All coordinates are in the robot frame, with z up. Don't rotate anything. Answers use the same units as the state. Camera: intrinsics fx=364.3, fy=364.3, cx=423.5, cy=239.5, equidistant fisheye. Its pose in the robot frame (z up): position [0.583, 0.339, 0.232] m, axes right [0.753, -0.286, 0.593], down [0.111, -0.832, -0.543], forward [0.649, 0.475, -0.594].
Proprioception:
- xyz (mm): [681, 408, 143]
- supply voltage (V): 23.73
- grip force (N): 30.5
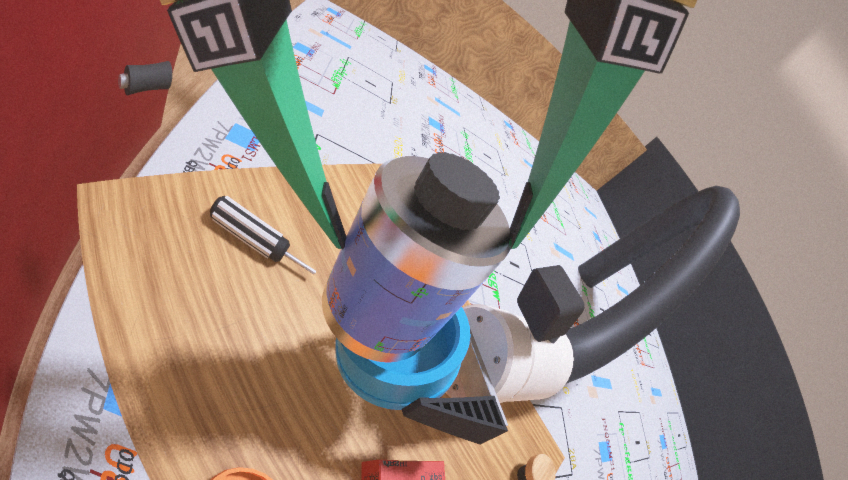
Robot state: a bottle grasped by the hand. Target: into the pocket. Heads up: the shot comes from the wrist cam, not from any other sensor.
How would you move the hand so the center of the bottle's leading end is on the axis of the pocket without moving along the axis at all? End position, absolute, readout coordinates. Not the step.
[697, 408, 150]
